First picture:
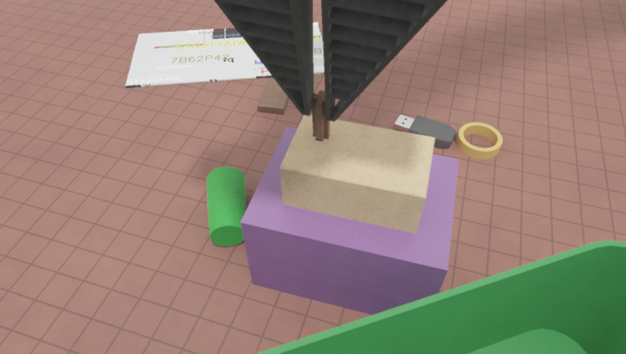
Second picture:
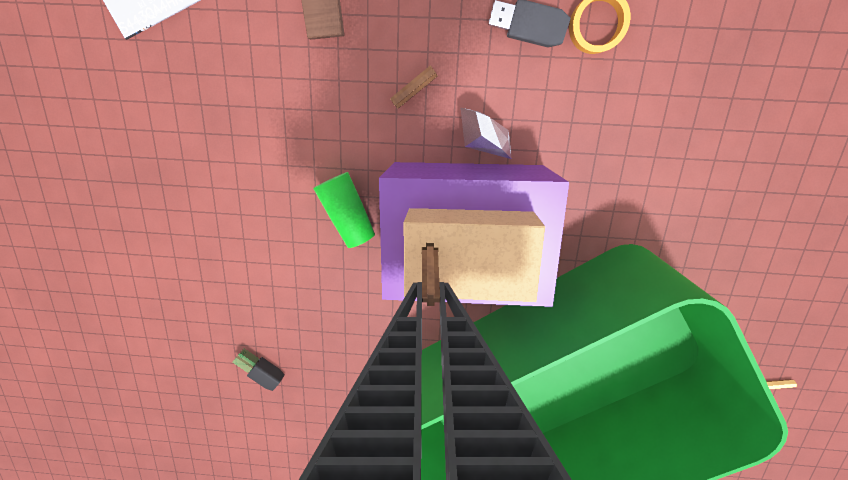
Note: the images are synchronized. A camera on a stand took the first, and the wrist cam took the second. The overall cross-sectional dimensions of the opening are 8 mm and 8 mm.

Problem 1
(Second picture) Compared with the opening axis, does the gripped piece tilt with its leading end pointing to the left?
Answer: Yes

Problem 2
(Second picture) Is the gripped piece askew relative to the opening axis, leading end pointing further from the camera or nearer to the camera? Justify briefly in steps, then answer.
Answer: If it were straight, the gripped piece would be seen about 21° from end-on
It's seen about 40° from end-on
Its rear end leans 40 - 21 = 19° further from the camera, so its leading end points nearer to the camera
=> Nearer

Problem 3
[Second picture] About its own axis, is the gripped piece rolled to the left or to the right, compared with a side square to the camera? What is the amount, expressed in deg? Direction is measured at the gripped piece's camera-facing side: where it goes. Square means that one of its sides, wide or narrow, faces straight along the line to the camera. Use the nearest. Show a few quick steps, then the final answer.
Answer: Across its leading end, its midline runs from [423, 251] to [436, 251]
Square to the camera, that would run from [423, 252] to [436, 251]
So it's rolled about 1° to the right
=> Right, 1°

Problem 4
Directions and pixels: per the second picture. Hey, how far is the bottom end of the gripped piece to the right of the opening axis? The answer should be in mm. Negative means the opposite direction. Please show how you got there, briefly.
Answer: Leading end at [430, 251], opening at [429, 250]
Gap along the axis ≈ 1.2 mm
Pushed straight in, it lands at [430, 250]
Its miss has a component of 0.4 px to the right
Scale that way ≈ 2.14 px/mm
Offset = 0.4 / 2.14 = 0.2 mm
=> +0.2
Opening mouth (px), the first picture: [321, 135]
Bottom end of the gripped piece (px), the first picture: [321, 133]
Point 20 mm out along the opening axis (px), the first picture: [321, 101]
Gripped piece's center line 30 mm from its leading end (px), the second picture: [430, 299]
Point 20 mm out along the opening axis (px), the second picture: [427, 267]
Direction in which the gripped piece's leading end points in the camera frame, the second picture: [0.00, -0.61, 0.79]
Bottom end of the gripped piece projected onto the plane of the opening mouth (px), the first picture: [321, 135]

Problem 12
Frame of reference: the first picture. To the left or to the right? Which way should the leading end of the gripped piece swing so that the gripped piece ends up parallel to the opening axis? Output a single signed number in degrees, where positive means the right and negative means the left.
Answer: -1
